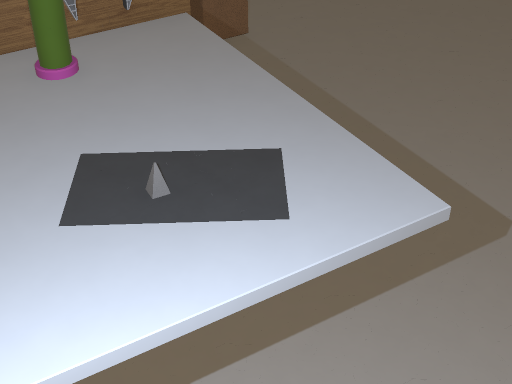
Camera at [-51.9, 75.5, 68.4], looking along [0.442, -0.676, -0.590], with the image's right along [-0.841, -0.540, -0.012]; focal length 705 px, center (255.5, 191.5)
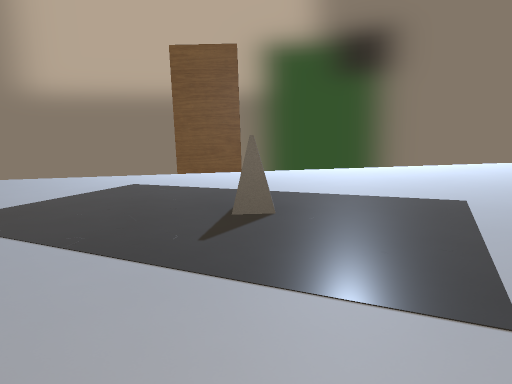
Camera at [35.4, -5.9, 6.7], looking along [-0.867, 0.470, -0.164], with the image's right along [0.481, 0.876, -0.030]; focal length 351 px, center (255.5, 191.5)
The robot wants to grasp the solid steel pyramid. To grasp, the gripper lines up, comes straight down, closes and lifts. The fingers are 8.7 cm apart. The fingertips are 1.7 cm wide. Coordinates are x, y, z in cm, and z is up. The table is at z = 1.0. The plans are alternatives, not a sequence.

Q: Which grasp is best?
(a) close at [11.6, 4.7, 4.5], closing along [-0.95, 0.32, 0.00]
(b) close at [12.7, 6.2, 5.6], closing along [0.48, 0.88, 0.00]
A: (b)

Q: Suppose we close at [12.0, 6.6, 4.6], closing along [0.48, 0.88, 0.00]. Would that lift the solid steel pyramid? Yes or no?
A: Yes

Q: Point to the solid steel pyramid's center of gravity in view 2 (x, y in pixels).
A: [253, 189]

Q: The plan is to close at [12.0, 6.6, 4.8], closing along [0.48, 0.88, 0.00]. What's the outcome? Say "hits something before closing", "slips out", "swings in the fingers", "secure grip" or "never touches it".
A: secure grip

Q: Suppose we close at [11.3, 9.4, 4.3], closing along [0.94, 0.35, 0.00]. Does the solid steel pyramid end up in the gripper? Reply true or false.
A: false

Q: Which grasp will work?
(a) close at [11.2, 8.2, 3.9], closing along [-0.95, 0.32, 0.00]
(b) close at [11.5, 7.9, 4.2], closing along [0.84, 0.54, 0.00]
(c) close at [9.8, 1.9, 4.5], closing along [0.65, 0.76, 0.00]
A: (a)
